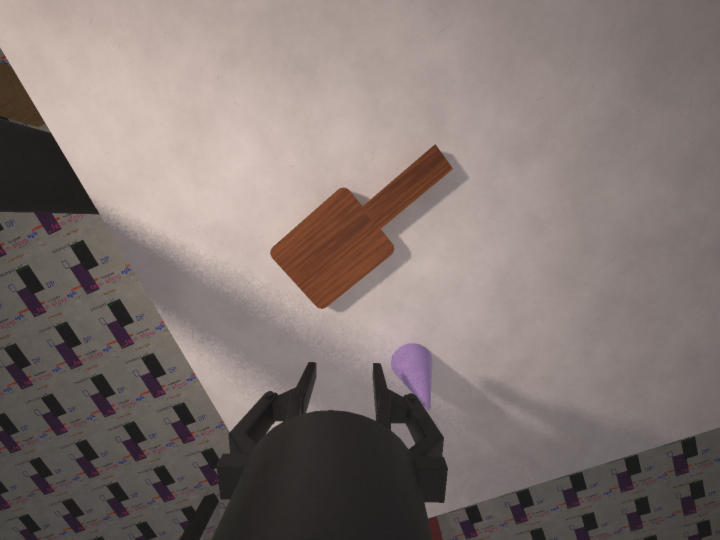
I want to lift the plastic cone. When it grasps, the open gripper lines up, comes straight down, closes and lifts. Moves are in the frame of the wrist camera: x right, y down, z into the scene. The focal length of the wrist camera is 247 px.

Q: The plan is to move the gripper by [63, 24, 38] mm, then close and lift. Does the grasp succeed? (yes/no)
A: no

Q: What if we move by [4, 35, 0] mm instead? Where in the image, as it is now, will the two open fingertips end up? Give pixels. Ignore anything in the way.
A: [322, 418] and [378, 419]

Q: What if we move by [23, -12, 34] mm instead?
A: [350, 339] and [397, 340]

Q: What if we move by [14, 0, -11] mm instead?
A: [333, 376] and [393, 377]
